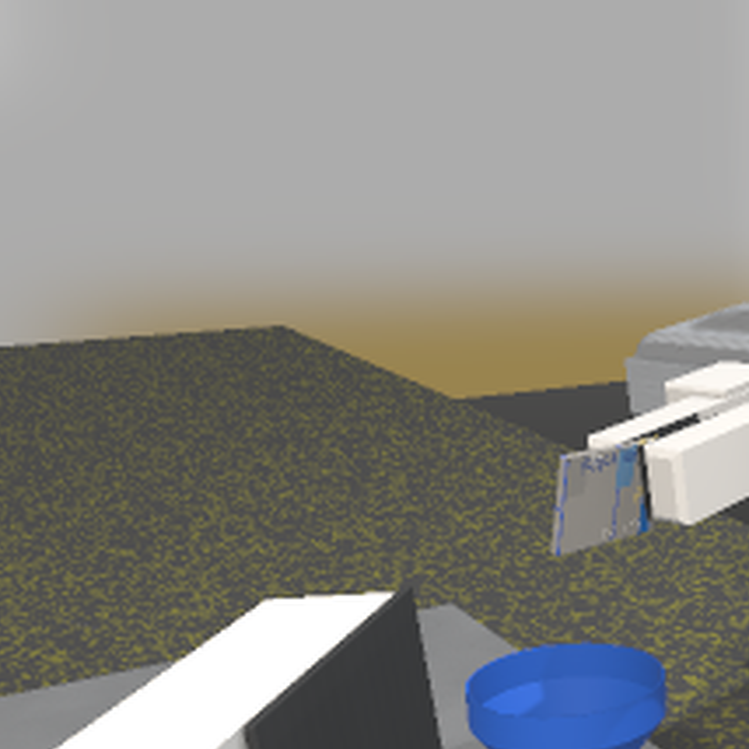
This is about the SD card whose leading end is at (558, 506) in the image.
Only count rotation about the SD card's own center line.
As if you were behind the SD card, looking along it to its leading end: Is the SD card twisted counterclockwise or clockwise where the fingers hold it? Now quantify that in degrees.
Counterclockwise, 12°
